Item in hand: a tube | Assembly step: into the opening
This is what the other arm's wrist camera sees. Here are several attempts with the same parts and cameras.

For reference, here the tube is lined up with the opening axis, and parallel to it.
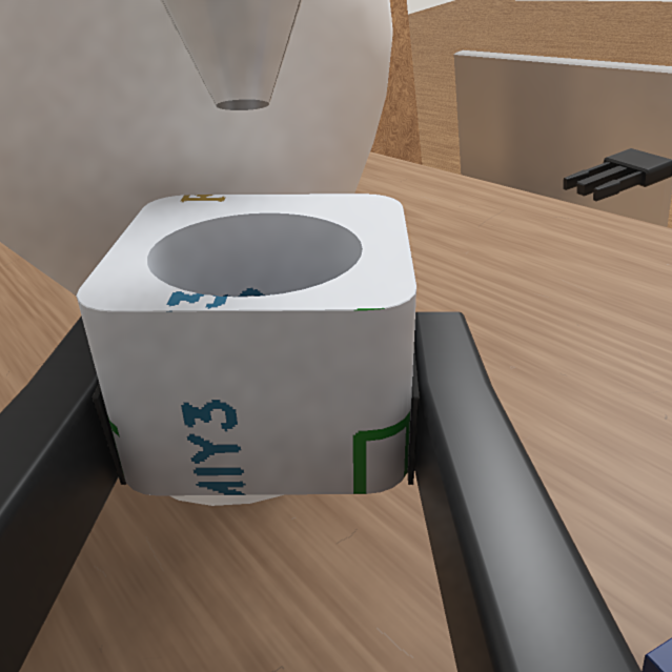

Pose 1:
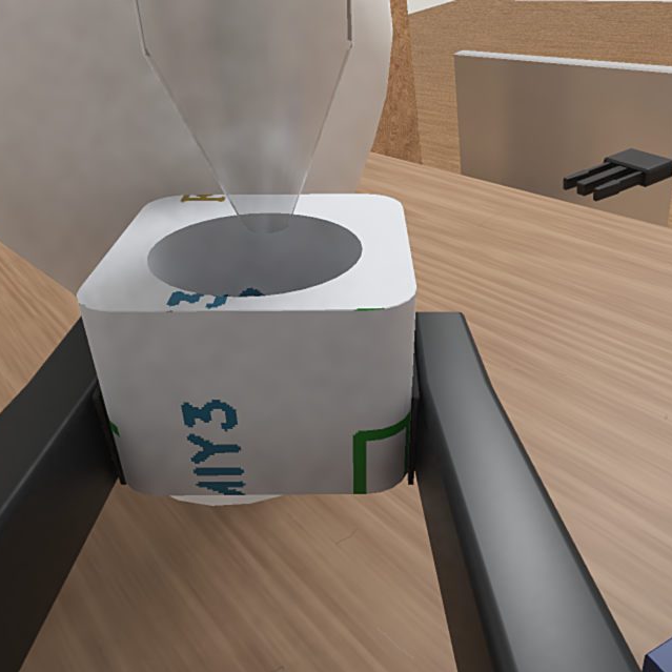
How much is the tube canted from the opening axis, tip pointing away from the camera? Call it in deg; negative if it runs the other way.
1

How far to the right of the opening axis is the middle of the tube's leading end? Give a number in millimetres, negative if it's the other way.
2

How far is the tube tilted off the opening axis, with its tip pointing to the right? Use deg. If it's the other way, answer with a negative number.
1

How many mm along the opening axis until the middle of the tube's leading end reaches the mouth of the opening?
1 mm

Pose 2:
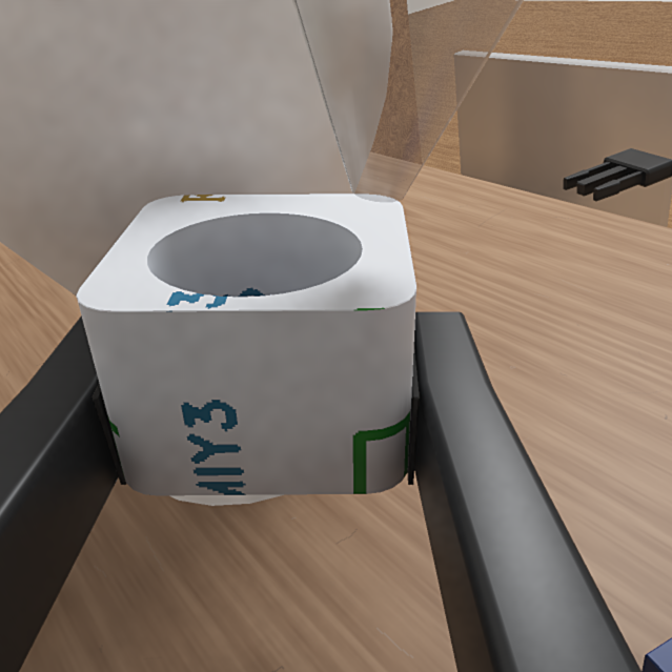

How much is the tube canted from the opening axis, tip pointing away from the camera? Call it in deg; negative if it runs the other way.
1

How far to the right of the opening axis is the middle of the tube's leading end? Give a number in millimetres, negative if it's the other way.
17

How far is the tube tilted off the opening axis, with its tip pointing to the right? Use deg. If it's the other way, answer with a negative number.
-6

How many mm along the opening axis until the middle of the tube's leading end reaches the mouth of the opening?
10 mm

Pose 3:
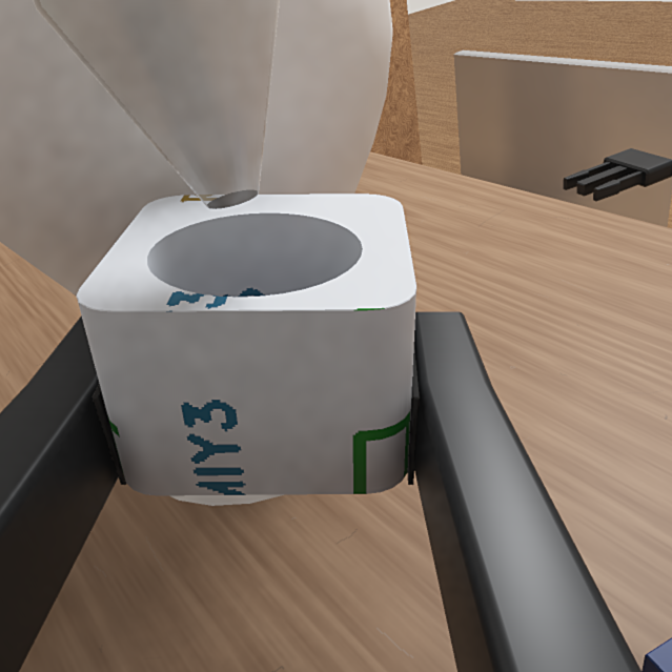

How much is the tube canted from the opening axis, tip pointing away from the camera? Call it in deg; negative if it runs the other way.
-4

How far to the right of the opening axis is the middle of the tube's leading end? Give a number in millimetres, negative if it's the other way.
-3

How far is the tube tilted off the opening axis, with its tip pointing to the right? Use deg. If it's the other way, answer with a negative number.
11

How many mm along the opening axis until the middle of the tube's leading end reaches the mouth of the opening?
10 mm

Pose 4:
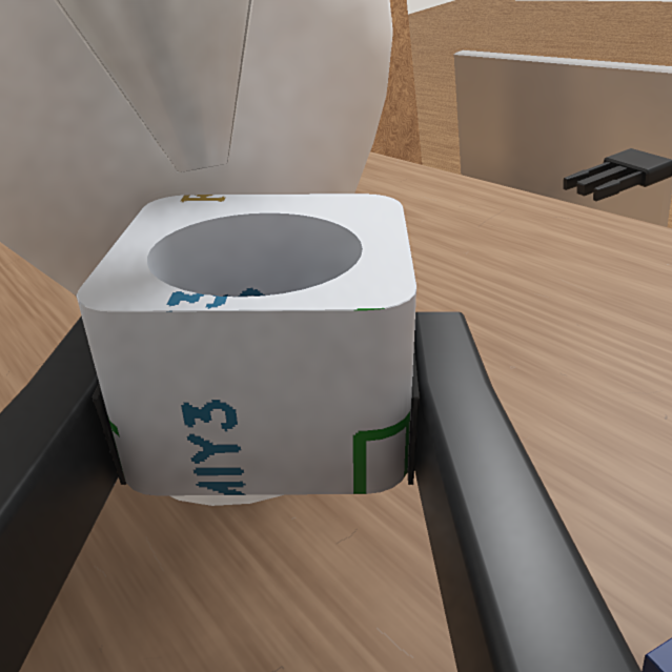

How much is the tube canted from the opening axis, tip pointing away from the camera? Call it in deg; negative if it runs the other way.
-15

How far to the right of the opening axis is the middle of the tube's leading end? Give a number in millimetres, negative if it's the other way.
-6

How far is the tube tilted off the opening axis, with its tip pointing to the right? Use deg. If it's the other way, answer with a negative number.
7

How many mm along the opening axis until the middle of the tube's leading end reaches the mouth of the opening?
12 mm

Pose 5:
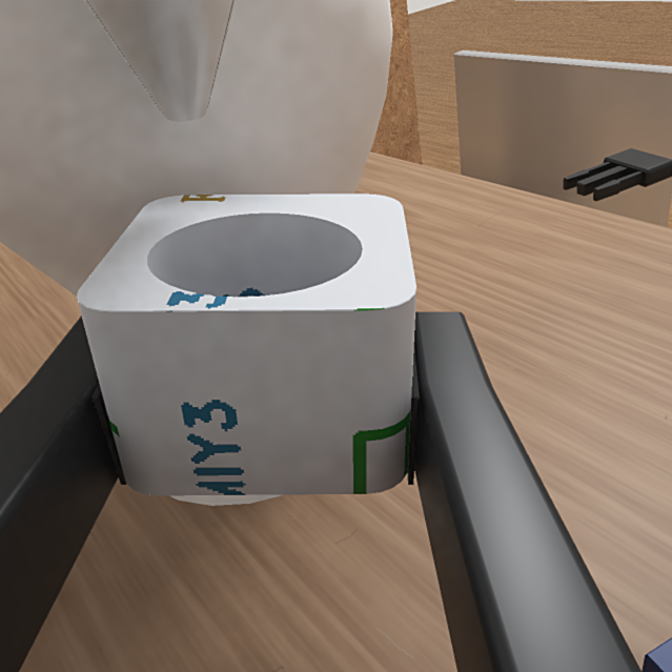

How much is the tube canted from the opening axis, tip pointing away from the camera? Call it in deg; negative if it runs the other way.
11

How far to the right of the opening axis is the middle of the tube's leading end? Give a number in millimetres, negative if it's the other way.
-8

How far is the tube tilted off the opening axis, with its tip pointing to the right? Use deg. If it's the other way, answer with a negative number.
2

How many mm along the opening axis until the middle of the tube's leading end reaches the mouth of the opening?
15 mm

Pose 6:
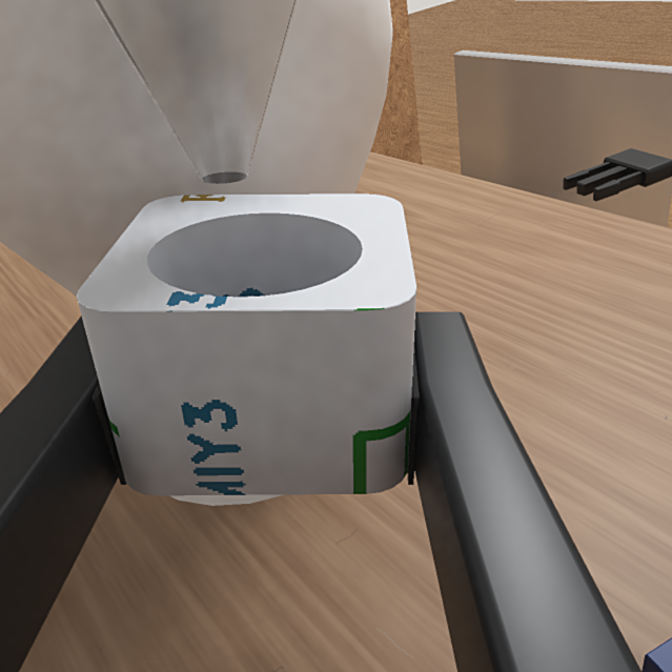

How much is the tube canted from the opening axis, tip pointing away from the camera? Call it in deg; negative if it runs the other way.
-3

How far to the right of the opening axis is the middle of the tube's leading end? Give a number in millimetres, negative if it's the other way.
-4

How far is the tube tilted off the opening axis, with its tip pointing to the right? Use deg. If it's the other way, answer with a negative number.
1

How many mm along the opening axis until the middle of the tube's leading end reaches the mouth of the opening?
8 mm

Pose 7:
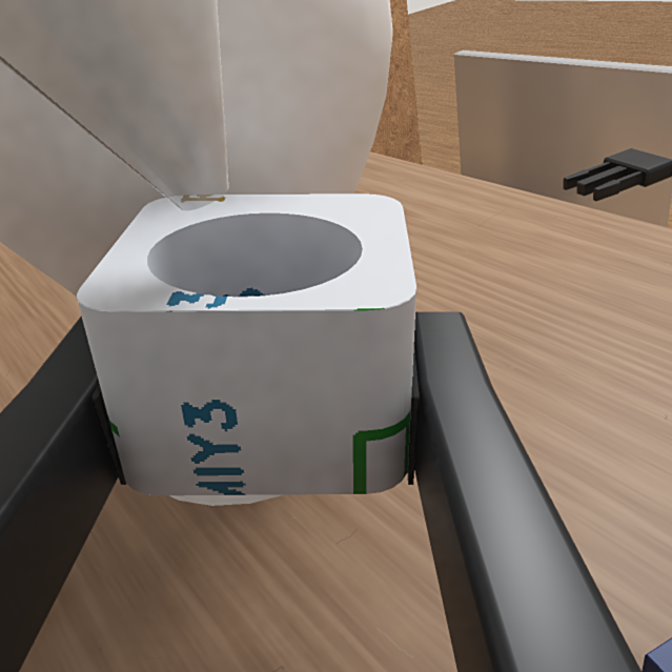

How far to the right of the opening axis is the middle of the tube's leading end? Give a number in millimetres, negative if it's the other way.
-6

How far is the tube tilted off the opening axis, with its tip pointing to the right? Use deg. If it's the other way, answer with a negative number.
20

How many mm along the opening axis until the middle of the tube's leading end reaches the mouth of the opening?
9 mm
